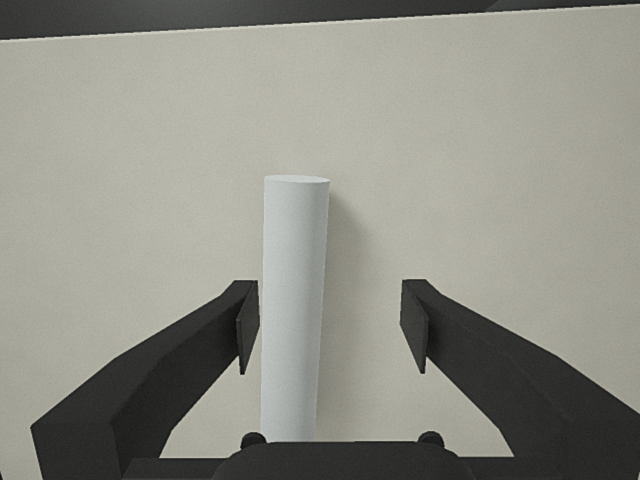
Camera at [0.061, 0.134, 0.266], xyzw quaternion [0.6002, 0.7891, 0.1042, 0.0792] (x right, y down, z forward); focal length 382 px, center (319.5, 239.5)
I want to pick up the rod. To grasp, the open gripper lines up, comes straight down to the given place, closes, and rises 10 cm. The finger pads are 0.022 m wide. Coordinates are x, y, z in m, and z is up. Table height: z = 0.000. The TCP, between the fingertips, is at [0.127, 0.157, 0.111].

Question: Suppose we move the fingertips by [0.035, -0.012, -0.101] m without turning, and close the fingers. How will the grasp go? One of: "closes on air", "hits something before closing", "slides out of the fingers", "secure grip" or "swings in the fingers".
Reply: secure grip
